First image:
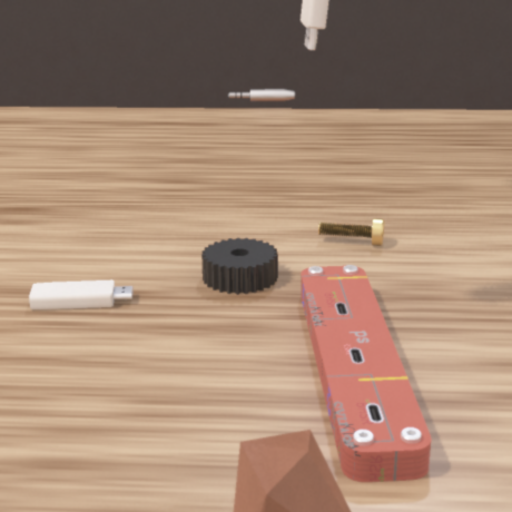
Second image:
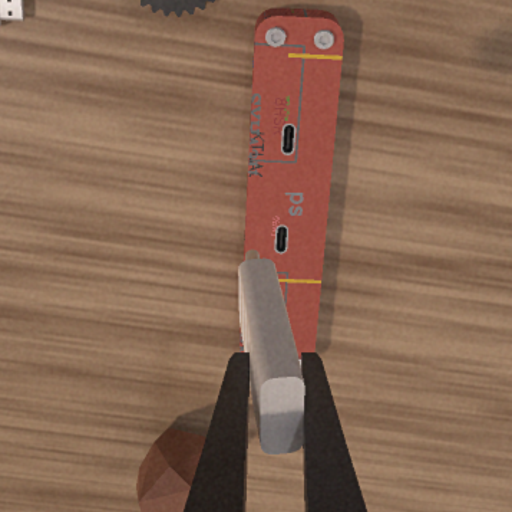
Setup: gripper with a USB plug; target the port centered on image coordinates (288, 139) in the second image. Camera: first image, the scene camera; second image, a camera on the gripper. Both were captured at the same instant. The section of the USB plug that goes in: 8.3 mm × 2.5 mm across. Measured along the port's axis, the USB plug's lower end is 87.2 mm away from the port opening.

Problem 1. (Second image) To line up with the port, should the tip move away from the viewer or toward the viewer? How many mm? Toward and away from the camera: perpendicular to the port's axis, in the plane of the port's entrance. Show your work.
The second image: tip at (252, 269), port at (288, 139)
The first image: tip at (310, 47), port at (341, 308)
Let g be the gap along the axis, d the offset away from the second image's camera, and s the offset to the right in the second image
s ≈ -9.5 mm
In the second image it looks 21.9 mm out along the axis: 0.38 g + 0.92 d + 0.05 s = 21.9
In the first image it looks 81.7 mm out along the axis: 0.89 g - 0.44 d + 0.12 s = 81.7
Solving: g = 87.3 mm, d = -11.7 mm
=> away, 11.7 mm
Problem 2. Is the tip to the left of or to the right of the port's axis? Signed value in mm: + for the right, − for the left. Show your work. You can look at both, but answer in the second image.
Tip at (252, 269), port at (288, 139)
Gap along the axis ≈ 87.2 mm
Pushed straight in, it lands at (252, 101)
Its miss has a component of 34.1 px to the left
Scale that way ≈ 3.57 px/mm
Offset = 34.1 / 3.57 = 9.6 mm
=> -9.6
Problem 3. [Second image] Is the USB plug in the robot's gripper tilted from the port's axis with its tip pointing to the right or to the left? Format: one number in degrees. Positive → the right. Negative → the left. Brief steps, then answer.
Tip at (252, 269)
30 mm back along its center line: (275, 382)
If it were straight, that would be at (252, 383)
The difference has a component of 22.9 px to the right
At about 7.14 px/mm, that's 22.9 / 7.14 = 3.2 mm
Its rear end leans asin(3.2 / 30) = 6° that way, so its tip points to the left
=> -6
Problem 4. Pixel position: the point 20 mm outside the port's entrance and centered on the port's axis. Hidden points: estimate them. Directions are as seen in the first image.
(343, 255)
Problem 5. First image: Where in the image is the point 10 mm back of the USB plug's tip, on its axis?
(313, 15)
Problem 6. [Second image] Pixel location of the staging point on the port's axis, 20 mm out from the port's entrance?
(291, 168)
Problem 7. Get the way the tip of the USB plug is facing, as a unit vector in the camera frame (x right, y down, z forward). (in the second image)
[-0.13, -0.37, 0.92]
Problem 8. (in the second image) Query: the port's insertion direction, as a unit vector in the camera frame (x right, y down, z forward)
[-0.03, -0.38, 0.92]
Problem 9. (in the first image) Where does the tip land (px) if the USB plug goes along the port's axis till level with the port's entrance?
(306, 296)
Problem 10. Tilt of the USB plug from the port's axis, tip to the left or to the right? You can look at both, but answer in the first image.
left
